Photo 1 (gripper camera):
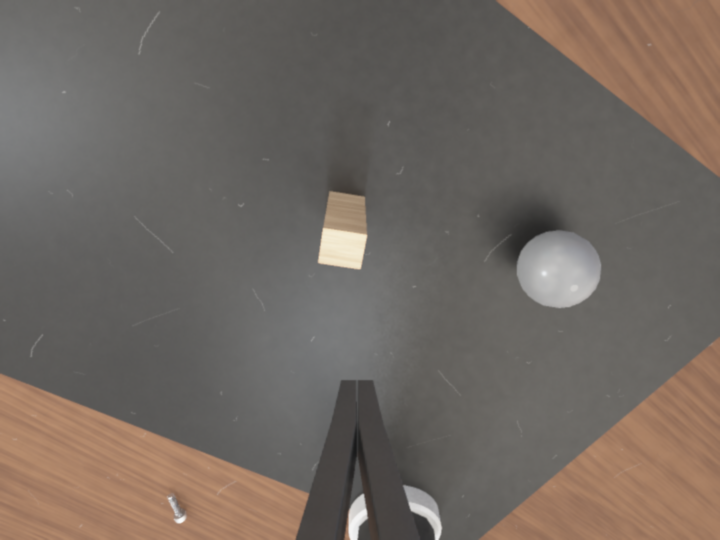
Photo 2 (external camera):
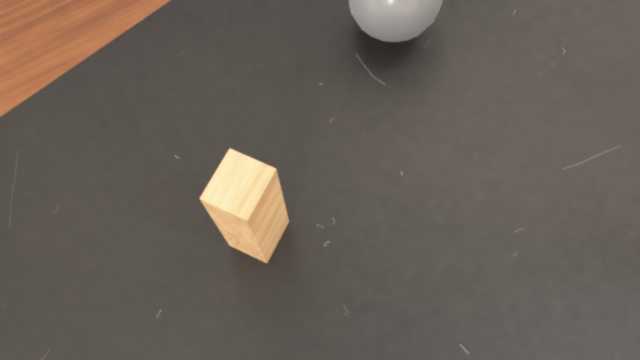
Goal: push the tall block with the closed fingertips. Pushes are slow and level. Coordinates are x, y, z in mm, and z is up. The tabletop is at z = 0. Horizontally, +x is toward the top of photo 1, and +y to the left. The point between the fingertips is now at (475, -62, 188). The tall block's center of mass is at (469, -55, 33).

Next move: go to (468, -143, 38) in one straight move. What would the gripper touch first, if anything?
Nothing
